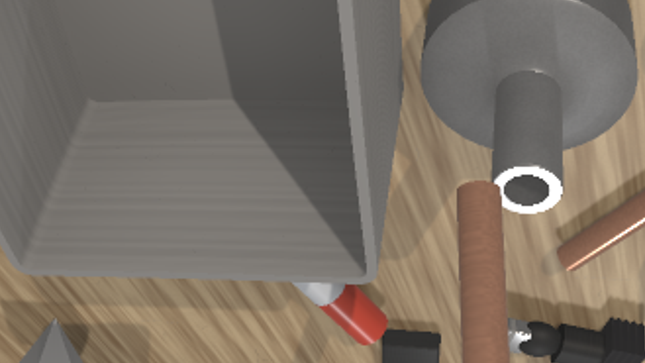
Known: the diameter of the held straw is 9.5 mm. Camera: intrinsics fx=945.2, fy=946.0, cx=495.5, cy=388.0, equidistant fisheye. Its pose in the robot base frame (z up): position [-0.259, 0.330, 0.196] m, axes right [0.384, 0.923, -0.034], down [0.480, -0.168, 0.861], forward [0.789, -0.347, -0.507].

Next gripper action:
Tilt the held straw's tail end 4.7° left and 15.4° to the near side, pivoting on its leading end. Shift the held straw 10 mm right and 4 mm to the far side. Then push it straight in.

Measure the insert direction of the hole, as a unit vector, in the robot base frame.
[0.00, 0.00, -1.00]

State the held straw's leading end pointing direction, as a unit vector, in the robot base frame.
[-0.27, 0.03, -0.96]

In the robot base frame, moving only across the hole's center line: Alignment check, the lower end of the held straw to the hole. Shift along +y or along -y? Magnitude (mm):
8 mm +y
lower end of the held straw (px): (478, 191)
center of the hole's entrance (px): (526, 190)
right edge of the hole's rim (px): (550, 191)
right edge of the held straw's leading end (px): (501, 190)
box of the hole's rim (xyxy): [503, 174, 550, 206]
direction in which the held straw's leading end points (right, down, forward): [-0.04, -0.96, 0.26]
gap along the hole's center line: 4 mm
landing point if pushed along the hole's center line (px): (479, 177)
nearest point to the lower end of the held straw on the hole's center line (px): (526, 204)
